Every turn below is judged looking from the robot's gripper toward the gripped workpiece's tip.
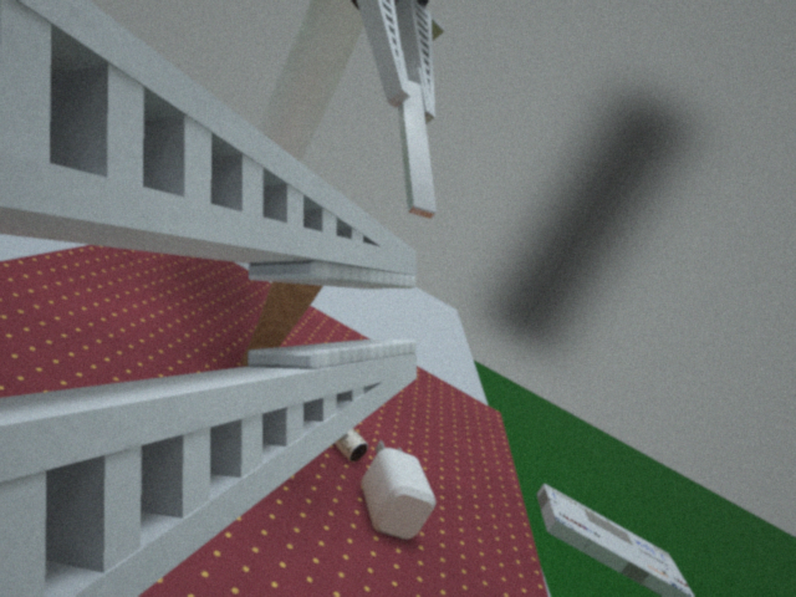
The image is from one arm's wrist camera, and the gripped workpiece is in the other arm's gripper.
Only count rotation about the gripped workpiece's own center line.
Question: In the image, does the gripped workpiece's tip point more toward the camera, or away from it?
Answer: Toward
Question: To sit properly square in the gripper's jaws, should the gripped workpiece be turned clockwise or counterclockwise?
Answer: Counterclockwise
